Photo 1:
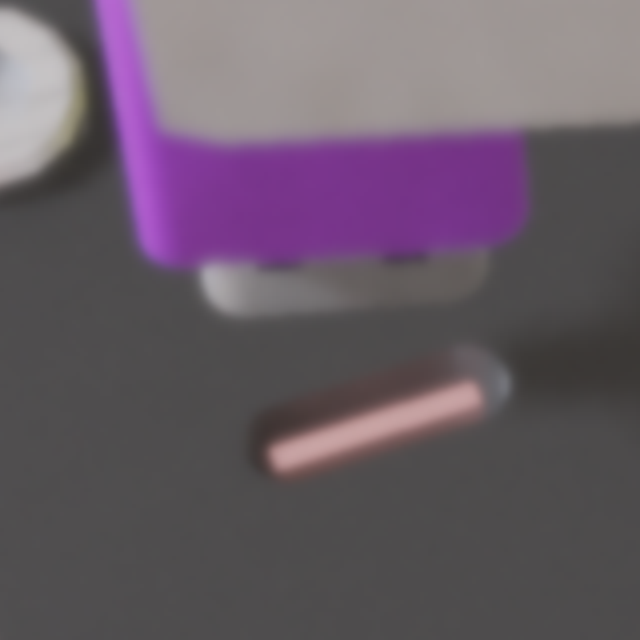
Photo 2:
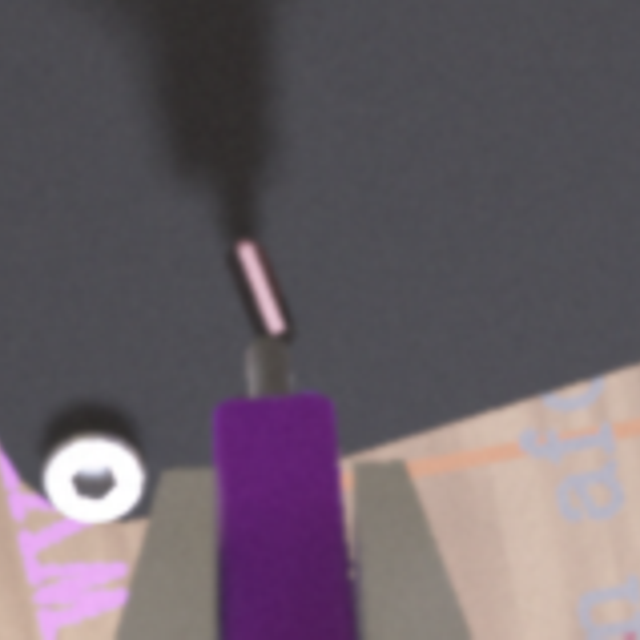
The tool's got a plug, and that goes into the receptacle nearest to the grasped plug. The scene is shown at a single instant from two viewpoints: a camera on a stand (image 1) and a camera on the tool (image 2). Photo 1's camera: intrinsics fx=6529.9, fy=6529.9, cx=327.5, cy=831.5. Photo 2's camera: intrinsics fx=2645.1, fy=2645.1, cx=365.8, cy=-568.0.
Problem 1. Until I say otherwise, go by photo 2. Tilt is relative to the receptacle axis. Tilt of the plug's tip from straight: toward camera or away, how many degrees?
Toward, 2°
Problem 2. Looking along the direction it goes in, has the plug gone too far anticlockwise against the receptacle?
No
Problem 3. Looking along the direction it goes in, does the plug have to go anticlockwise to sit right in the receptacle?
Yes
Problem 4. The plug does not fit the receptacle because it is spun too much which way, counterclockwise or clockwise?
clockwise
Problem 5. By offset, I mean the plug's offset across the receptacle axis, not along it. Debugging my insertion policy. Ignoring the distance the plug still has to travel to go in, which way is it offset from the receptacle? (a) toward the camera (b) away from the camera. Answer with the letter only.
b
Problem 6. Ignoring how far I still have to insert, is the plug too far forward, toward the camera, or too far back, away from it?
It's too far back.
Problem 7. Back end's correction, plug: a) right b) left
b
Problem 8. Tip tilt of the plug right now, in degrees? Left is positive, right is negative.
+2°
